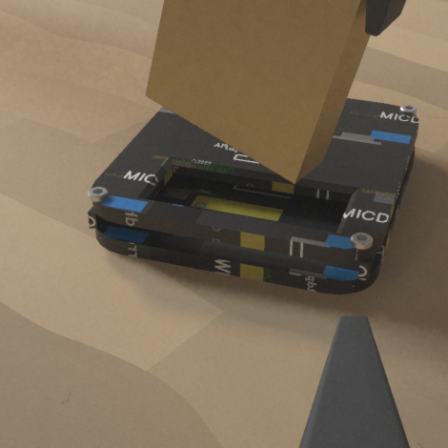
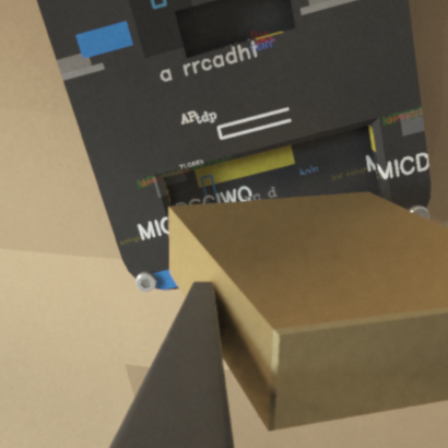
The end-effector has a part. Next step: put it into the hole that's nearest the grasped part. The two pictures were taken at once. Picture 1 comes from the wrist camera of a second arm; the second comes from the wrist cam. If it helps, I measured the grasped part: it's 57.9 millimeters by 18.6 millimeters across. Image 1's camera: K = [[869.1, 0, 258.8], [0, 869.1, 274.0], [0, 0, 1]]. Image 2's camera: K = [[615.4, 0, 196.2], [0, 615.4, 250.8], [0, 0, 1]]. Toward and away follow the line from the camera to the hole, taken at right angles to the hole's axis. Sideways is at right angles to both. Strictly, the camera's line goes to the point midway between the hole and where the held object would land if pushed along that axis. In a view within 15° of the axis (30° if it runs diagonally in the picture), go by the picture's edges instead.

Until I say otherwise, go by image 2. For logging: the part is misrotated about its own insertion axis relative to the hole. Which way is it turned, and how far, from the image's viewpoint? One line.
clockwise 15 degrees
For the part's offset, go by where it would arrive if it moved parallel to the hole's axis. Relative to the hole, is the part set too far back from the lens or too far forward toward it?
Too far back from the lens, 2 mm.
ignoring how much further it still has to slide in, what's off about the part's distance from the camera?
it's too far
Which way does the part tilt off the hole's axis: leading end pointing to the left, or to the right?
left
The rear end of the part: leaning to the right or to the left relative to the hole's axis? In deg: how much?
14 deg right
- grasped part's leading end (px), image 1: (233, 129)
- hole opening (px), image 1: (249, 192)
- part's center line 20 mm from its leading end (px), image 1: (248, 76)
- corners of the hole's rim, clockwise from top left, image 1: (172, 160), (352, 189), (336, 229), (144, 195)
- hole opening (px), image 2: (275, 193)
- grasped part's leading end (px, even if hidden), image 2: (270, 230)
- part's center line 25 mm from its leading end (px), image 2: (309, 261)
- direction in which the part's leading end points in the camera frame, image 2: [-0.26, -0.33, 0.91]
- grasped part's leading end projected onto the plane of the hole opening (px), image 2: (261, 205)
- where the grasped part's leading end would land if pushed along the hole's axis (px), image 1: (233, 194)
